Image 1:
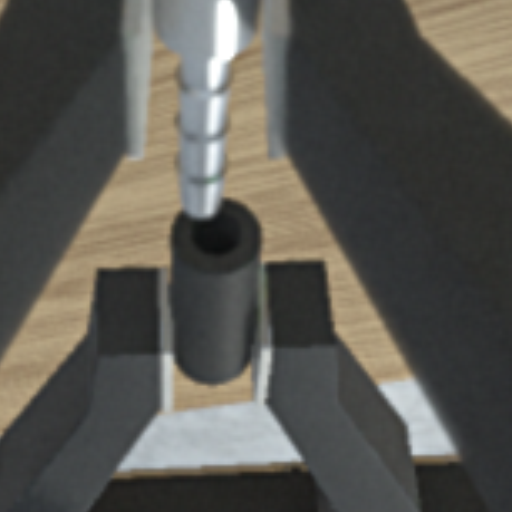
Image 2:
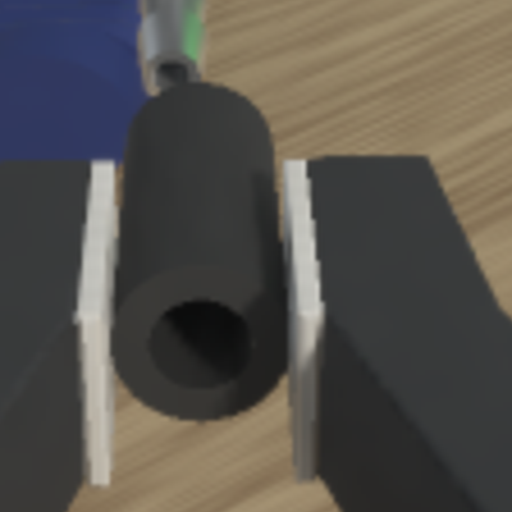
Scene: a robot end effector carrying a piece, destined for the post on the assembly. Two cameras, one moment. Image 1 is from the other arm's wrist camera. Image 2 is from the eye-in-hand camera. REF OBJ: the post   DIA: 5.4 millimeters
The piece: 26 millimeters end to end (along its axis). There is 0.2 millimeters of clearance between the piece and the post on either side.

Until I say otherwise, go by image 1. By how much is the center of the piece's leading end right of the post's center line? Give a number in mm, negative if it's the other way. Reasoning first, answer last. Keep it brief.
Leading end at (216, 233), post at (200, 199)
Gap along the axis ≈ 9.1 mm
Pushed straight on, it lands at (218, 188)
Its miss has a component of 17.6 px right
Scale that way ≈ 9.69 px/mm
Offset = 17.6 / 9.69 = 1.8 mm
So: 1.8
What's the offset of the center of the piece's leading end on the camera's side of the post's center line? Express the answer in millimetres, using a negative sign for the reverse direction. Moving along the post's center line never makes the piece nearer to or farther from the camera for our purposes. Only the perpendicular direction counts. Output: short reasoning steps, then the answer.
Image 1: leading end at (216, 233), post at (200, 199)
Image 2: leading end at (199, 149), post at (171, 77)
Let g be the gap along the axis, d the offset away from image 1's camera, and s the offset to the right in image 1
s ≈ 1.8 mm
In image 1 it looks 3.6 mm out along the axis: 0.53 g - 0.85 d + 0.01 s = 3.6
In image 2 it looks 4.8 mm out along the axis: 0.41 g + 0.9 d - 0.13 s = 4.8
Solving: g = 9.1 mm, d = 1.5 mm
So: -1.5
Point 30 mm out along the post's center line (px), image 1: (196, 332)
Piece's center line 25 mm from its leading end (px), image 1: (212, 343)
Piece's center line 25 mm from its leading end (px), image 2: (200, 335)
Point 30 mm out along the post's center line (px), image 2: (166, 291)
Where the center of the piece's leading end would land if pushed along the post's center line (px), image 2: (198, 93)
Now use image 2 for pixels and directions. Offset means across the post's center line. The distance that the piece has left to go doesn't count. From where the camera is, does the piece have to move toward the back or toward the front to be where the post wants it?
front
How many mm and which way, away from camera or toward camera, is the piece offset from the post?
1.2 mm away from the camera.
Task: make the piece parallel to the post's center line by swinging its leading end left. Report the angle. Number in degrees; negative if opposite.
0
